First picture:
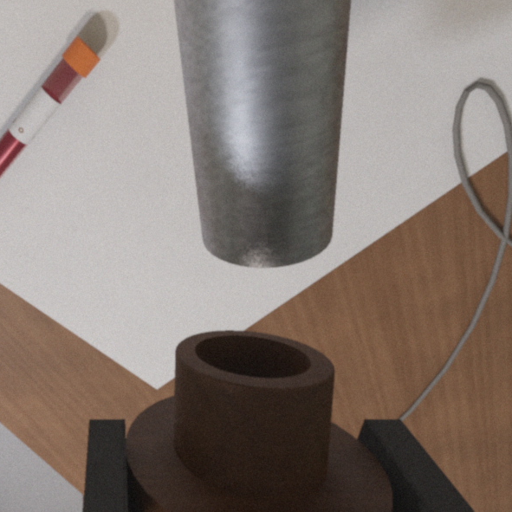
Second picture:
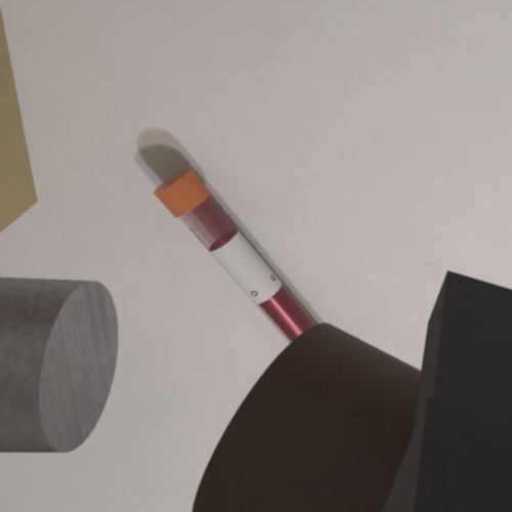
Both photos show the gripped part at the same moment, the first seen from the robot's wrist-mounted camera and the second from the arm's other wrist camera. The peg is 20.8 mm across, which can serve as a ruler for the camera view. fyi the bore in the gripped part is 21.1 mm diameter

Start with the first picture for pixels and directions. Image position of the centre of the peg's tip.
[263, 232]
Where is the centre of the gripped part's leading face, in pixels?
[250, 353]
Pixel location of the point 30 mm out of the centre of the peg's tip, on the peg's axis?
[266, 354]
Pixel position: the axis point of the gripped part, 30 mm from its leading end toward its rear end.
[243, 495]
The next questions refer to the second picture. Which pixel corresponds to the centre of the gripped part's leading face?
[270, 424]
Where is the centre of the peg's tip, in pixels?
[83, 364]
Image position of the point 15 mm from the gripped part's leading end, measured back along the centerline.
[373, 480]
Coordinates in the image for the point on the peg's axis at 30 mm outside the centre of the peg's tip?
[328, 369]
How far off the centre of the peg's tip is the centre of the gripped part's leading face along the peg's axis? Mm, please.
23 mm
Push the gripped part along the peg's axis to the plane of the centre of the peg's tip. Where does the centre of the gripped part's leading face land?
[71, 422]
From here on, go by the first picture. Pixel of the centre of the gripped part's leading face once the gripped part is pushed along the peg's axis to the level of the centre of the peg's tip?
[244, 253]
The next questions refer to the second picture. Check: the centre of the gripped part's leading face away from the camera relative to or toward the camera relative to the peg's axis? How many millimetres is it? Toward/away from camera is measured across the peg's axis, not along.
0 mm
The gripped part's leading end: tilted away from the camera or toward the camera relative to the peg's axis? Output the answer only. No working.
away
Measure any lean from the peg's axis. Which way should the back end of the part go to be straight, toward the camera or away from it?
Away from the camera, by 10.1°.
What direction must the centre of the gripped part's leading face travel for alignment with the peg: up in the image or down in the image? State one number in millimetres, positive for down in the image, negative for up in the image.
-7
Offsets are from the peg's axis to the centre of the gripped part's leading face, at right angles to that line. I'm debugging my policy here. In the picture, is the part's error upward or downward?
Downward
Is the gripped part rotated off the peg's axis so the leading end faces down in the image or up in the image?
up
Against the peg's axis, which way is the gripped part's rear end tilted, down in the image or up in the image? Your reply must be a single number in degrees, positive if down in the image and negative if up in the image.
25.3
